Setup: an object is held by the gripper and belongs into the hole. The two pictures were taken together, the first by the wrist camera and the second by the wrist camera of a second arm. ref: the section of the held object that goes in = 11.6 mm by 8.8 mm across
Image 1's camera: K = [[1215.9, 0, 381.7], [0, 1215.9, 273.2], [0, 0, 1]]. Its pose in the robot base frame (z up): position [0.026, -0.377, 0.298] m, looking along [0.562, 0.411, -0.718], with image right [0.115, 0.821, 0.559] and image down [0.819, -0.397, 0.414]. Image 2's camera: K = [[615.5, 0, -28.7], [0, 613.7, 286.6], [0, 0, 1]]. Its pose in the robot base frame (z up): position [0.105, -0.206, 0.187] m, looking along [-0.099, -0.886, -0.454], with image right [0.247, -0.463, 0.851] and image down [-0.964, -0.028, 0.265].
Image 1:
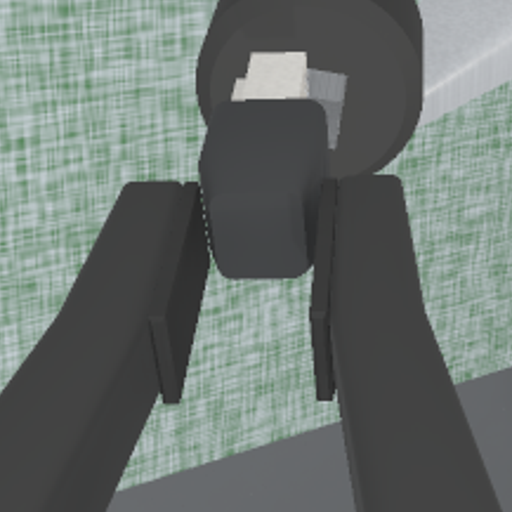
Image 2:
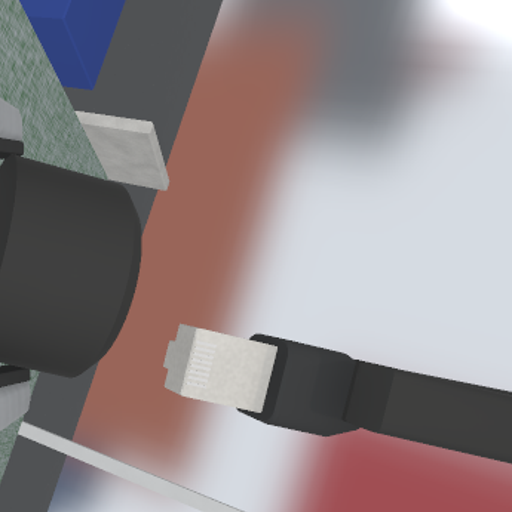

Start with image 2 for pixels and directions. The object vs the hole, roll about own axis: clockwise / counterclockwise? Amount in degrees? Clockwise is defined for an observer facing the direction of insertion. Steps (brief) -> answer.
Across its tip, its midline runs from (171, 391) to (187, 325)
Matched to the hole, that would run from (175, 392) to (184, 325)
So it's rolled about 12° counterclockwise
=> 12° counterclockwise

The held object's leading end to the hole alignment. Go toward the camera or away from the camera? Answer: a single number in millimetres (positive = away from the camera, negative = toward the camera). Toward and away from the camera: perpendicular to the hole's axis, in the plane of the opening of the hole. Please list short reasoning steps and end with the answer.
Image 2: tip at (179, 358), hole at (106, 274)
Image 1: tip at (282, 94), hole at (317, 109)
Let g be the gap along the axis, d the offset away from image 2's camera, and s the offset downward in image 2
s ≈ 10.7 mm
In image 2 it looks 15.4 mm out along the axis: 0.94 g - 0.35 d + 0.02 s = 15.4
In image 1 it looks -4.5 mm across the axis (right is positive): -0.98 d - 0.2 s = -4.5
Solving: g = 17.1 mm, d = 2.4 mm
=> -2.4

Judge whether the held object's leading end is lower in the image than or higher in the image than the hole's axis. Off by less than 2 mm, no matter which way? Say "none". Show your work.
Tip at (179, 358), hole at (106, 274)
Gap along the axis ≈ 17.1 mm
Pushed straight in, it lands at (86, 336)
Its miss has a component of 65.2 px down in the image
Scale that way ≈ 6.08 px/mm
Offset = 65.2 / 6.08 = 10.7 mm
=> lower

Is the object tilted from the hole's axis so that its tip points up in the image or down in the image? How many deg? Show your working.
Tip at (179, 358)
30 mm back along its center line: (335, 393)
If it were straight, that would be at (333, 394)
The difference has a component of 1.2 px up in the image
At about 5.62 px/mm, that's 1.2 / 5.62 = 0.2 mm
Its rear end leans asin(0.2 / 30) = 0° that way
=> 0°
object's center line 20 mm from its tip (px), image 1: (269, 176)
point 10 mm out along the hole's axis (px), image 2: (163, 288)
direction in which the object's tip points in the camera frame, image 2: [-0.97, -0.22, -0.13]
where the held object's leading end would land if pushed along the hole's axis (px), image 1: (295, 38)
